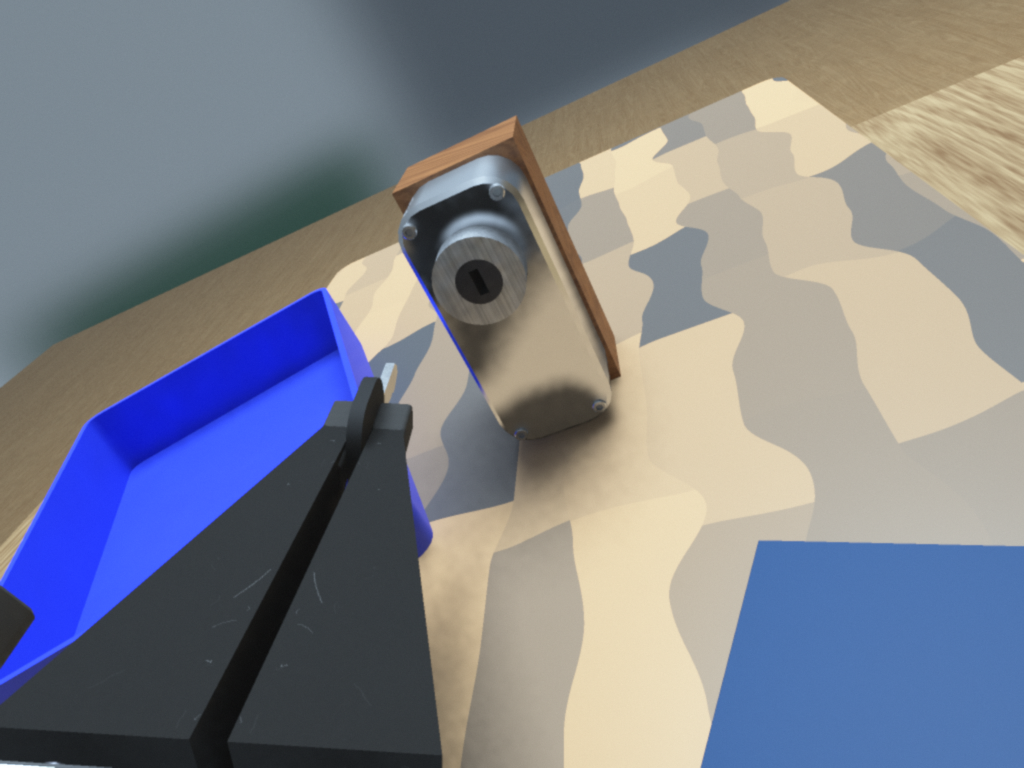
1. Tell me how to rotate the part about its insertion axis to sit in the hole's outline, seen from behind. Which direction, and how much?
Counterclockwise, 27 degrees

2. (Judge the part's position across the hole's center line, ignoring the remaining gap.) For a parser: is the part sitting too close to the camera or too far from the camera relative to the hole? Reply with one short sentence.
It is too far from the camera.

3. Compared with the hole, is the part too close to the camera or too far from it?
Too far

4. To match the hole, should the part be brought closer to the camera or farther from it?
Closer

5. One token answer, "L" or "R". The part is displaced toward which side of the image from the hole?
L

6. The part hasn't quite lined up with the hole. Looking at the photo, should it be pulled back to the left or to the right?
It should be pulled back to the right.

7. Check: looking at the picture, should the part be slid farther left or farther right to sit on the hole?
Farther right
